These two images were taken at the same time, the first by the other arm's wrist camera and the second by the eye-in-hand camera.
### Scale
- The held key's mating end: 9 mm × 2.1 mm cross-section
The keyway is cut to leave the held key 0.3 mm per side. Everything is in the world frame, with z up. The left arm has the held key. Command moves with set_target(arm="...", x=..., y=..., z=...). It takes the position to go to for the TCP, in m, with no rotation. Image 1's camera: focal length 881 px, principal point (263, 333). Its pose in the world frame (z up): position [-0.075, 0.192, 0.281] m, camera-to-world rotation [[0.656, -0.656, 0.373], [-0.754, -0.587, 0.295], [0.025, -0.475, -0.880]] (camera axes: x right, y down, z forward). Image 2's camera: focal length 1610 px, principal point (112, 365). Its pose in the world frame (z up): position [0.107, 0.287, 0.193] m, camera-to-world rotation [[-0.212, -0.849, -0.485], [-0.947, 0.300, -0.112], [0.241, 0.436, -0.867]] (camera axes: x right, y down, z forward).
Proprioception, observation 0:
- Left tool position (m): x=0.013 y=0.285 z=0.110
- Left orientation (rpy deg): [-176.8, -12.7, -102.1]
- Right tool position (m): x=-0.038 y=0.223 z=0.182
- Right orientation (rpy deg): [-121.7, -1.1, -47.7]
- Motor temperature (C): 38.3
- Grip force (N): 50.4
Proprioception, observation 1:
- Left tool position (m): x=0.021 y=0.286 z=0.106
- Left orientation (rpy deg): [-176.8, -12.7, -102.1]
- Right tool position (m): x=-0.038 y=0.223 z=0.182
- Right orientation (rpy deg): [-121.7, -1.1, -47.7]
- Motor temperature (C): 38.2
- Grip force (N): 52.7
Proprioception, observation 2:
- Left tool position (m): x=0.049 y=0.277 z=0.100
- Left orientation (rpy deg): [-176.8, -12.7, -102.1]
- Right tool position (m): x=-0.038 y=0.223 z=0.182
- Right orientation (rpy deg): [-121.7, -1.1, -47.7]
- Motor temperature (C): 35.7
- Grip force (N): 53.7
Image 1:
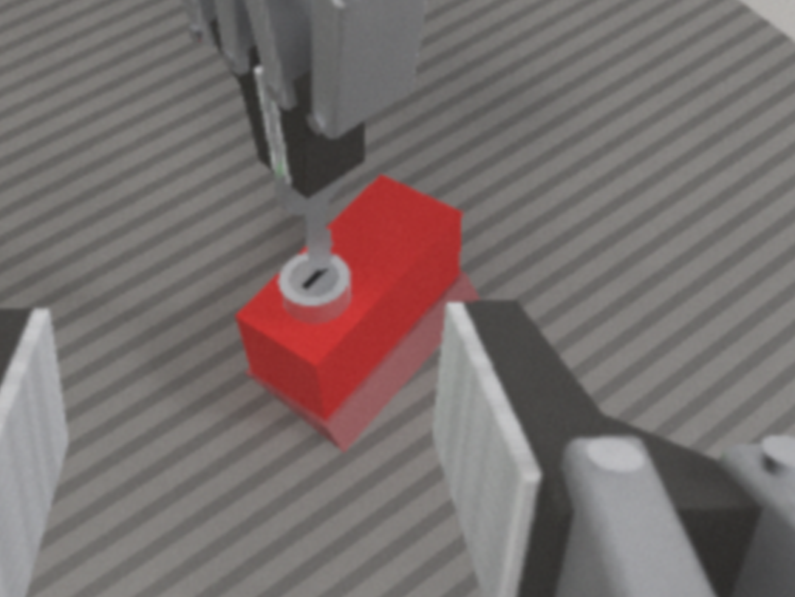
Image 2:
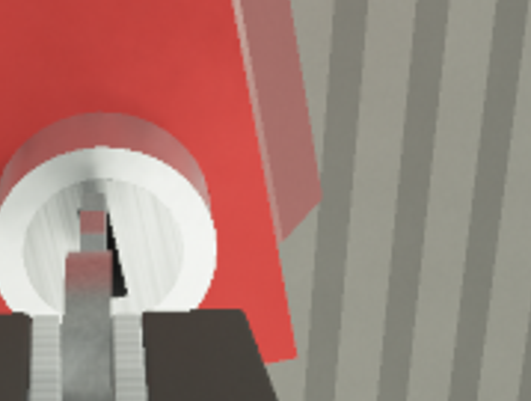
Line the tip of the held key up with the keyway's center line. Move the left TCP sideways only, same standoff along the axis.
set_target(arm="left", x=0.044, y=0.277, z=0.100)
